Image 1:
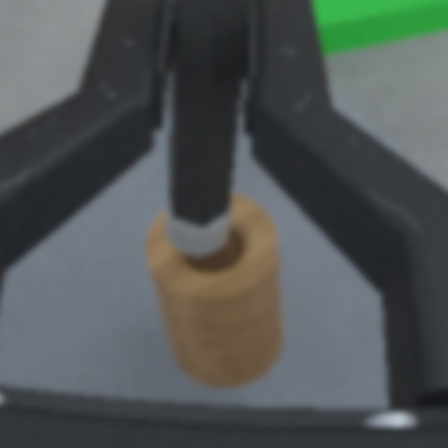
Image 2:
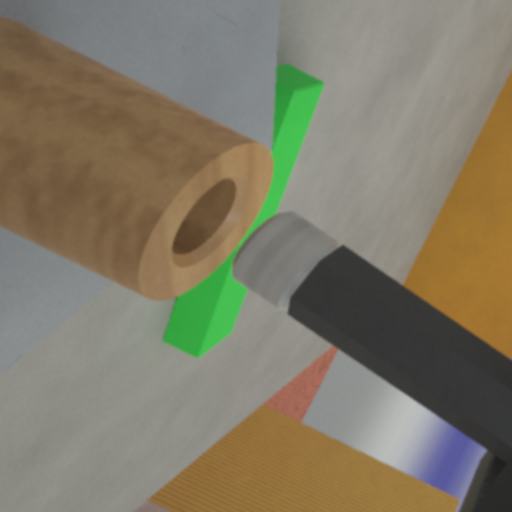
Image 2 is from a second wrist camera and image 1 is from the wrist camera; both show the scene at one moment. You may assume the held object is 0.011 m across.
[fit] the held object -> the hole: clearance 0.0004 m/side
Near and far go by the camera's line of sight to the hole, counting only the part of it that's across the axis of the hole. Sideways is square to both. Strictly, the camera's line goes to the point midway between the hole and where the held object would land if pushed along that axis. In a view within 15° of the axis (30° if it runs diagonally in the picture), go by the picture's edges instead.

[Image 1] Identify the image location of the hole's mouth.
(211, 242)

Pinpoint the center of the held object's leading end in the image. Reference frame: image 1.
(196, 231)

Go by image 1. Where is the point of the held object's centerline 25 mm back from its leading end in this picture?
(202, 140)

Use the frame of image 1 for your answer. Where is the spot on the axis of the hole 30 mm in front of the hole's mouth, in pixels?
(194, 135)

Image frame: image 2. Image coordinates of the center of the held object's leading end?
(259, 240)

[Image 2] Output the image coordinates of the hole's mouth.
(213, 220)

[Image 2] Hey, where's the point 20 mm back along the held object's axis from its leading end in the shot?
(384, 325)

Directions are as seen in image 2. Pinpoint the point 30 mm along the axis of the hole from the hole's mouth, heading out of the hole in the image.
(410, 317)

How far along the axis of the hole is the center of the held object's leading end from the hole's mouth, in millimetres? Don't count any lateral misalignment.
8.1 mm

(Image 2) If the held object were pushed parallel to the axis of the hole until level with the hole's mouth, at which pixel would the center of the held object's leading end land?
(203, 213)

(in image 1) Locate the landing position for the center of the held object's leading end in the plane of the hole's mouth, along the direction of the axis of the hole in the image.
(201, 257)

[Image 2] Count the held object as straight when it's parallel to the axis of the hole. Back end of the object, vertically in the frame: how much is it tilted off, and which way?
7.5°, down

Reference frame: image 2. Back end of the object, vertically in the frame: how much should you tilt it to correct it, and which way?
7.5°, up

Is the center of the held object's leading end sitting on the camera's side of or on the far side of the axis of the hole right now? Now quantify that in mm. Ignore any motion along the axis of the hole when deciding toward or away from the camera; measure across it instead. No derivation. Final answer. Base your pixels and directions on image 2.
3.6 mm to the camera's side

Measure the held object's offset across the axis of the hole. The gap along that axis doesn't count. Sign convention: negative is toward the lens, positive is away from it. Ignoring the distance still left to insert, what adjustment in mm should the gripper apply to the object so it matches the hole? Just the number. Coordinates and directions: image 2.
3.6

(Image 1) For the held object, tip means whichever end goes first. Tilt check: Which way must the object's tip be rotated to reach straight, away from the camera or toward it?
The tip must be rotated 2.2° toward the camera.

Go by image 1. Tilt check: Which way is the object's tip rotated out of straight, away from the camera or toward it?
The tip is rotated 2.2° away from the camera.

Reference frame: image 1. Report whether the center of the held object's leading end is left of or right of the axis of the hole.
Left

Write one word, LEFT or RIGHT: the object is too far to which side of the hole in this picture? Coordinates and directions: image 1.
LEFT
